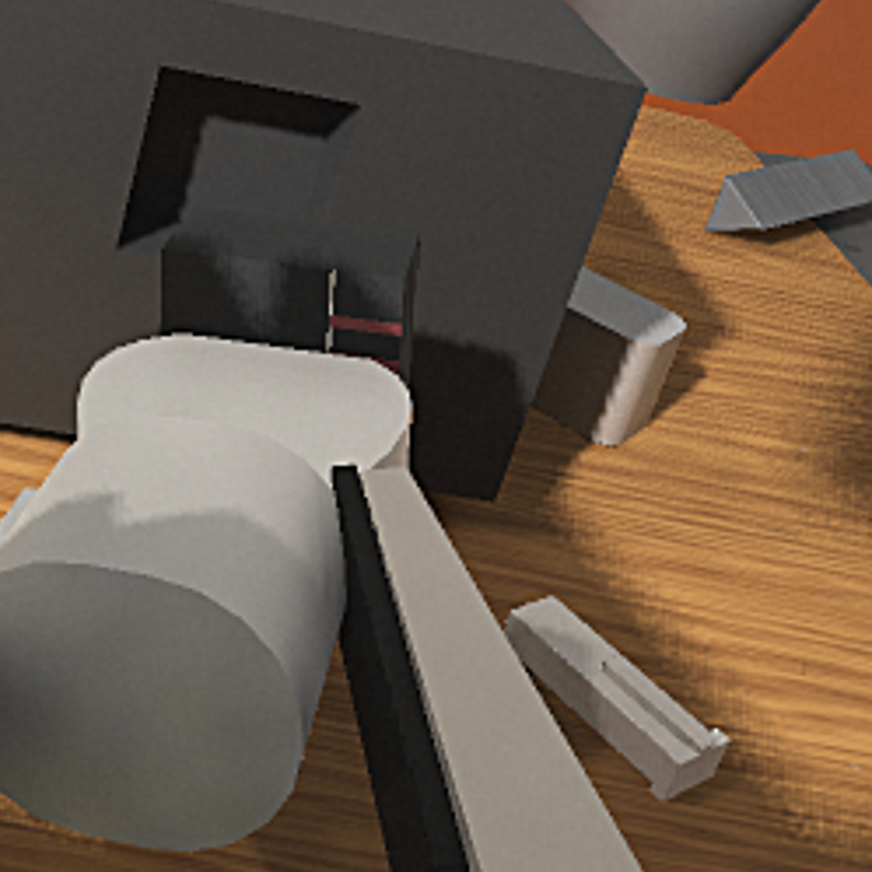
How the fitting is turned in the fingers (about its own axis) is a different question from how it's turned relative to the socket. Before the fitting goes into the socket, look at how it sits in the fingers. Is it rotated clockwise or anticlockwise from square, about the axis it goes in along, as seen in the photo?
It's rotated clockwise from square.
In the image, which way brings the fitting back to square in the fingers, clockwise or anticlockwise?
anticlockwise
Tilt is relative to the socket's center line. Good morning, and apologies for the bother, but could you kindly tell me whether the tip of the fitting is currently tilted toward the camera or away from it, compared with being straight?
Away
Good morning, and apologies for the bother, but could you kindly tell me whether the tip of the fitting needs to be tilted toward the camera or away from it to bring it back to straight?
Toward
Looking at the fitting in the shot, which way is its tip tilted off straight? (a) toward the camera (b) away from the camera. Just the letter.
b
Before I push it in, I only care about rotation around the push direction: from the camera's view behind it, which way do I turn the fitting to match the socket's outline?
Clockwise
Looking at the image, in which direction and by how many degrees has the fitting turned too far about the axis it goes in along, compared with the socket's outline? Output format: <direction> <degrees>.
counterclockwise 12
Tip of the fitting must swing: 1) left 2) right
1
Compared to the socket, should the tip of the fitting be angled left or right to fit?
Left.
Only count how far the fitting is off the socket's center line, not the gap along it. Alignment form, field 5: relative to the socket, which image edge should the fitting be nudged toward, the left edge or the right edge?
Left edge
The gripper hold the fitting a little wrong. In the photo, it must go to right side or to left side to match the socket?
Left side
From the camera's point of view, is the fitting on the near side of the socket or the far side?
The far side.
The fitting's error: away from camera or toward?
Away from the camera.
